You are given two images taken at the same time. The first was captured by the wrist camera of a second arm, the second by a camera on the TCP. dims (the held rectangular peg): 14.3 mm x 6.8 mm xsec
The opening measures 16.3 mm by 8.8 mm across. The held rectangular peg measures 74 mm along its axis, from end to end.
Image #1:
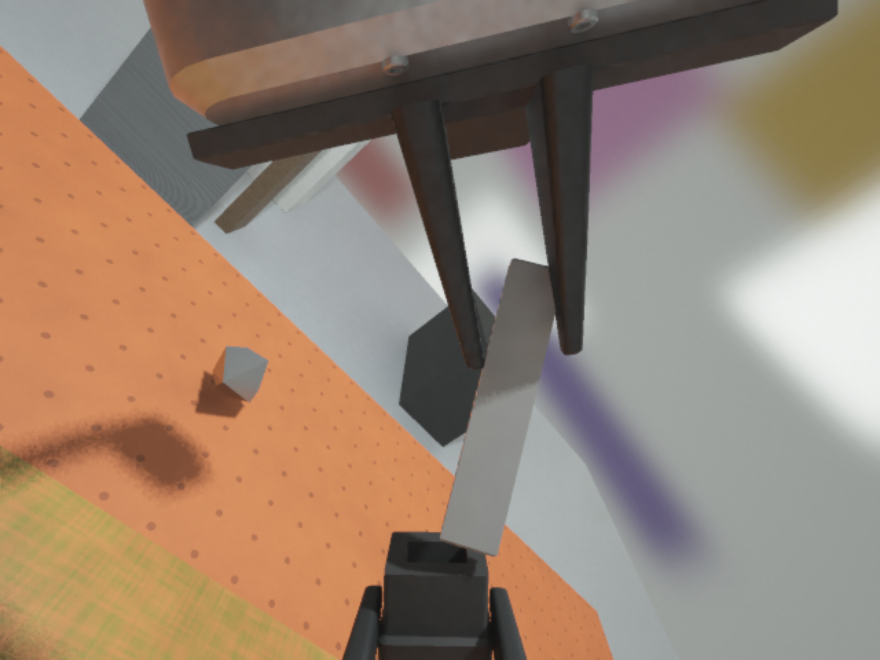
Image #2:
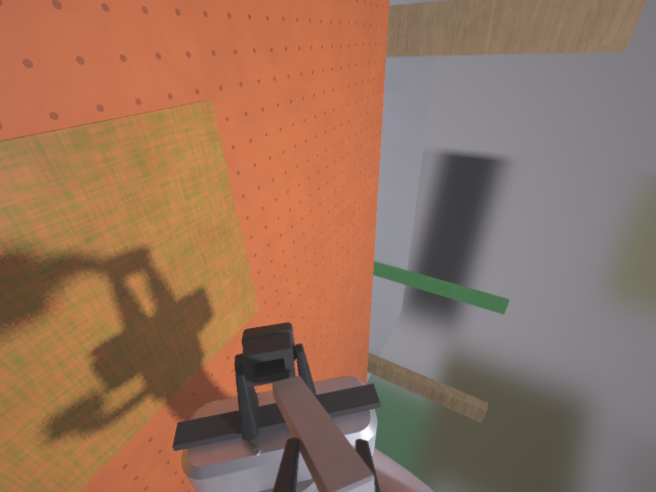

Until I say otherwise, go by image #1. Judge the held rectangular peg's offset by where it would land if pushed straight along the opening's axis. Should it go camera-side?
No.
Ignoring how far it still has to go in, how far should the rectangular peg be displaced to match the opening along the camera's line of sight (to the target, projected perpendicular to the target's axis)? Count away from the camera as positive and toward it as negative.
+6.5 mm
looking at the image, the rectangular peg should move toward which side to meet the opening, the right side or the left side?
the left side
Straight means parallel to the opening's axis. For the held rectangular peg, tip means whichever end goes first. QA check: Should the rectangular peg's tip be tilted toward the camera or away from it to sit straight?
The tip should be tilted 11.4° away from the camera.
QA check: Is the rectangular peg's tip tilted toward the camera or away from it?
The tip is tilted 11.4° toward the camera.
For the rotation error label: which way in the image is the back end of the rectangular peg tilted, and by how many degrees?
Right, 13.7°
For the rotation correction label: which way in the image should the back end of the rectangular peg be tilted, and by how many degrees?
Left, 13.7°
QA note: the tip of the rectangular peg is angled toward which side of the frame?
Left
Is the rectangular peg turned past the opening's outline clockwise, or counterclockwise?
clockwise
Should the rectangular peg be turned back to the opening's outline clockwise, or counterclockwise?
counterclockwise
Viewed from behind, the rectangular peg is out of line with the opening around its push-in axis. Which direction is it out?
Clockwise
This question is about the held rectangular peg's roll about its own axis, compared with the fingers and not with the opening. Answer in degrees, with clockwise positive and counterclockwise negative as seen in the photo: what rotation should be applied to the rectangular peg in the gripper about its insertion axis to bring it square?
+4.7°
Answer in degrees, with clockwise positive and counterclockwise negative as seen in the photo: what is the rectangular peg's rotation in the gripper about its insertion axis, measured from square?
-4.7°
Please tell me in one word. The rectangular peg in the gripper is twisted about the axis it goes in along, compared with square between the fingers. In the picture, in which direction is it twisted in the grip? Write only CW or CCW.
CCW
